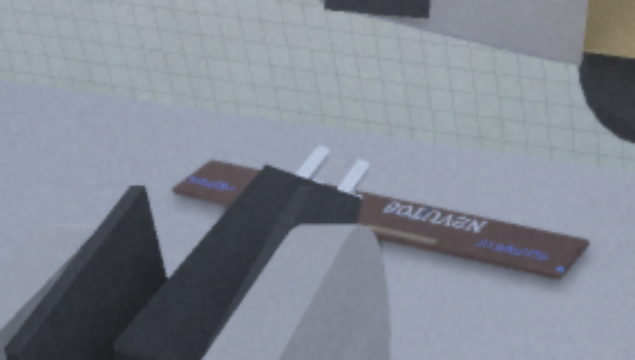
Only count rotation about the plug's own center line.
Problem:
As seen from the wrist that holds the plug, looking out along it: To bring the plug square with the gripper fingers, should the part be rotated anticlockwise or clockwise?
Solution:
Anticlockwise
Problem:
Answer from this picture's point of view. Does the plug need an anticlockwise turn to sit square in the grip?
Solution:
Yes
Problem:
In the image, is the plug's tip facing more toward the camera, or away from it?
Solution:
Away
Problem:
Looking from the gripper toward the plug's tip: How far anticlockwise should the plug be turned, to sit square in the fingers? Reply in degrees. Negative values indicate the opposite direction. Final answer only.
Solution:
19
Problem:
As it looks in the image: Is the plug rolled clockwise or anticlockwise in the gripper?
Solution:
Clockwise
